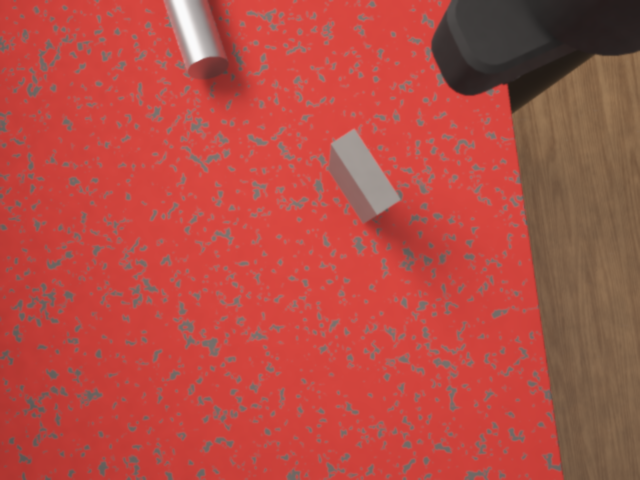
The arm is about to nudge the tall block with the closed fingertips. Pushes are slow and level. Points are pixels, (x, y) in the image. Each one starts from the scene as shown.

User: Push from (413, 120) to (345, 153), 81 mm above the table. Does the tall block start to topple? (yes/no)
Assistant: yes

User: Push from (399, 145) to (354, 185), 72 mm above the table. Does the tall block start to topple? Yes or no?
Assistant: Yes

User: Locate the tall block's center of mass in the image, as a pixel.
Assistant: (359, 182)
